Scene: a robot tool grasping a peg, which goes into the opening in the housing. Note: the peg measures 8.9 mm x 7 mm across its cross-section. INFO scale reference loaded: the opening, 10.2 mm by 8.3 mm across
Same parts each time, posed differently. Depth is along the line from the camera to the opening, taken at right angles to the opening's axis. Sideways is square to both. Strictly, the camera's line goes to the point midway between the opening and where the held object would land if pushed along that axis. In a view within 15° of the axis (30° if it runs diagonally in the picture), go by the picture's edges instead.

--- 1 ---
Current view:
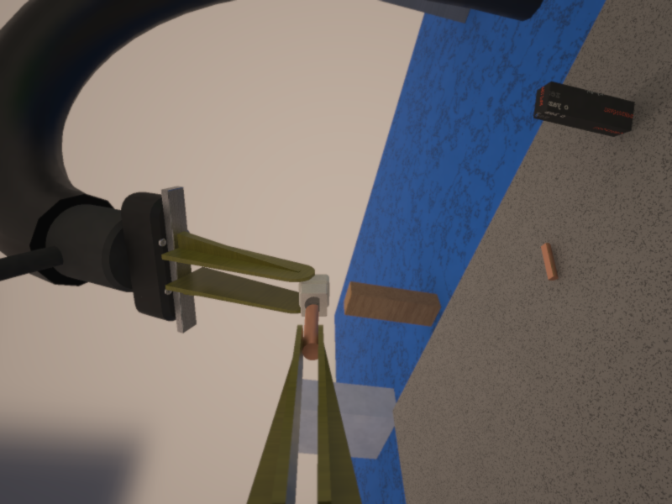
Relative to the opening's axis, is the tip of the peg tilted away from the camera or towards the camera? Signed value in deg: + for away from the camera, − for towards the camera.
0
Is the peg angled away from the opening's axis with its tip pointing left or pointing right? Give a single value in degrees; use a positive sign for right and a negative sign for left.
0

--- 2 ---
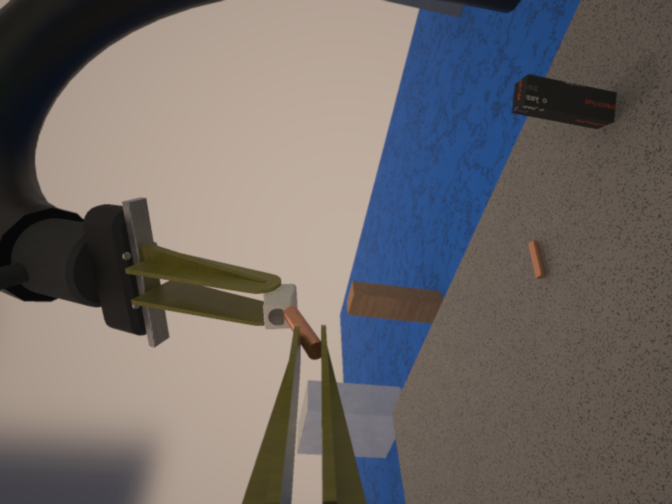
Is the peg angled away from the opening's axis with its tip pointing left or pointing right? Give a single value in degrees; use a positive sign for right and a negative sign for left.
-21

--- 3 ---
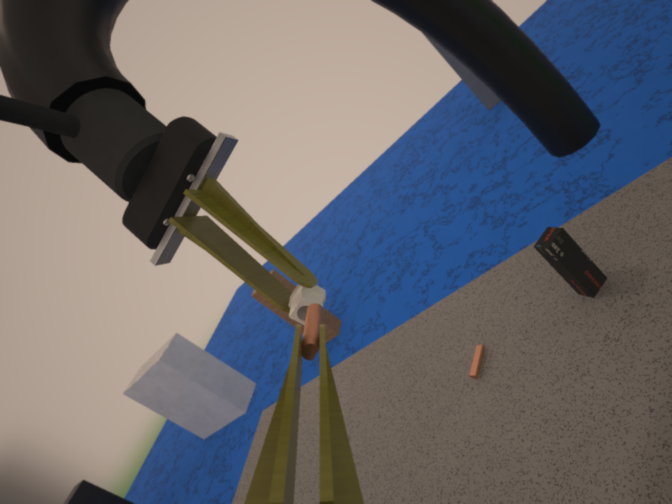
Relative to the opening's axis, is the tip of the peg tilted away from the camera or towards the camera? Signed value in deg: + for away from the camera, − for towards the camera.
0
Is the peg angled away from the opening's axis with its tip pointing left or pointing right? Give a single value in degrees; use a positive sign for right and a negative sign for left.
2

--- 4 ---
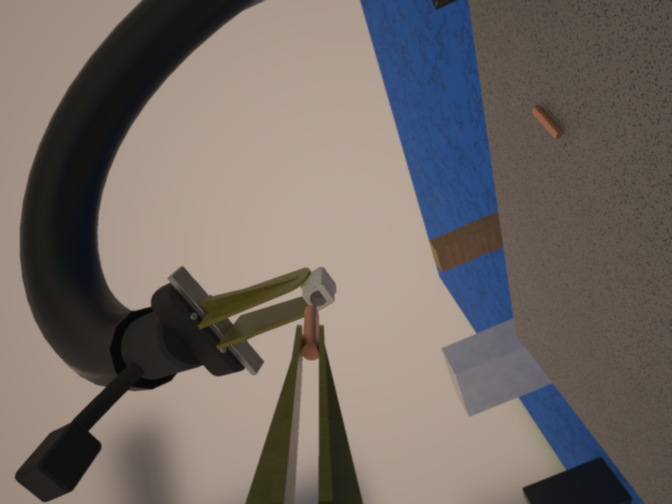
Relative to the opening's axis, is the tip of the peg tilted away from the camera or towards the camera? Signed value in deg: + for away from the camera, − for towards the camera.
0
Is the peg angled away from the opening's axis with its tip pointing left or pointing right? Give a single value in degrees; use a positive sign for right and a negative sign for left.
0

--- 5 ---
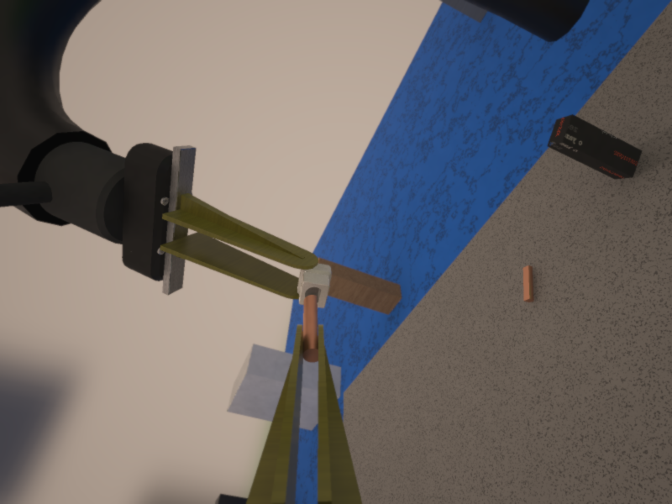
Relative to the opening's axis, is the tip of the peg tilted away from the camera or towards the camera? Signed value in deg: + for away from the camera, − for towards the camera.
-10
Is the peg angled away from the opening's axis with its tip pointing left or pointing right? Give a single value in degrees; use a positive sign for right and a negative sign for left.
-1

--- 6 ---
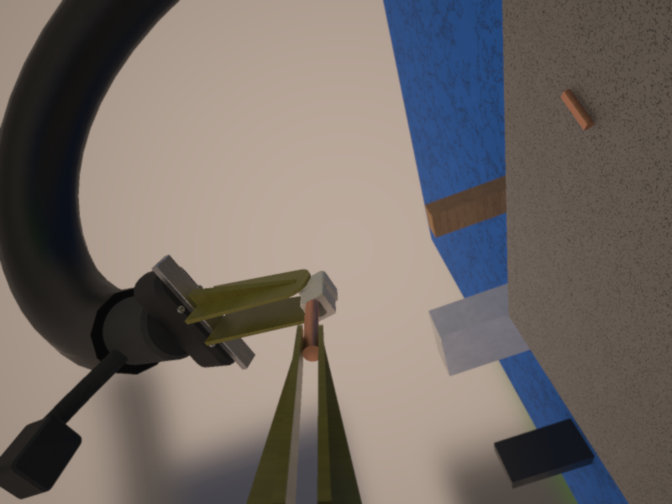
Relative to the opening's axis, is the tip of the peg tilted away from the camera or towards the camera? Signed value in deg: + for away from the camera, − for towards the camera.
0
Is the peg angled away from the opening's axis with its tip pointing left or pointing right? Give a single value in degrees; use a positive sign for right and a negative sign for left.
0

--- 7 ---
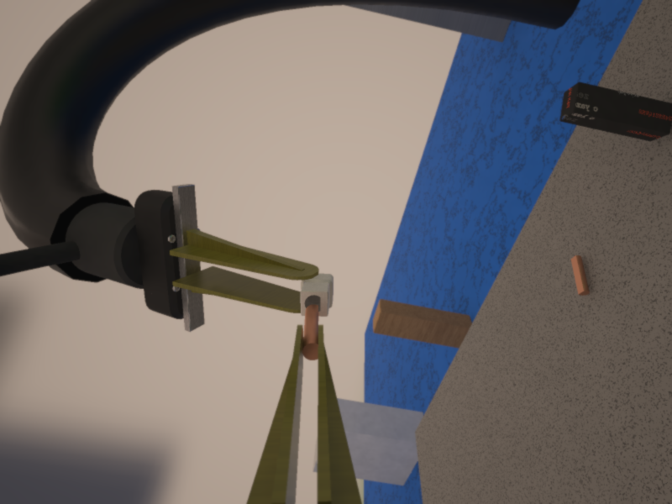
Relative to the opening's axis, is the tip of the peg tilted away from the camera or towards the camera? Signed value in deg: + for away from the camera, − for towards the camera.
-1
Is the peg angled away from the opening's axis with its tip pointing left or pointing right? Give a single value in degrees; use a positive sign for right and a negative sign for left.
-5

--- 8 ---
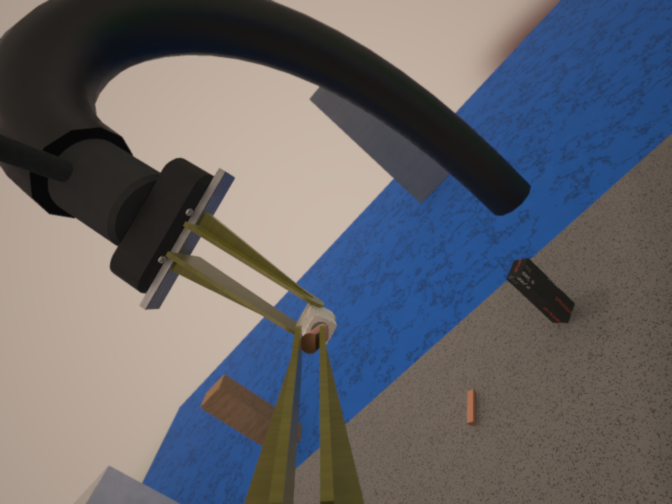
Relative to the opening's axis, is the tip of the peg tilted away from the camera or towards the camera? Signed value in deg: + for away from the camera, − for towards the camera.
17
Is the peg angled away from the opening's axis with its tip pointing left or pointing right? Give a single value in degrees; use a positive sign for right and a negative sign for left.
12
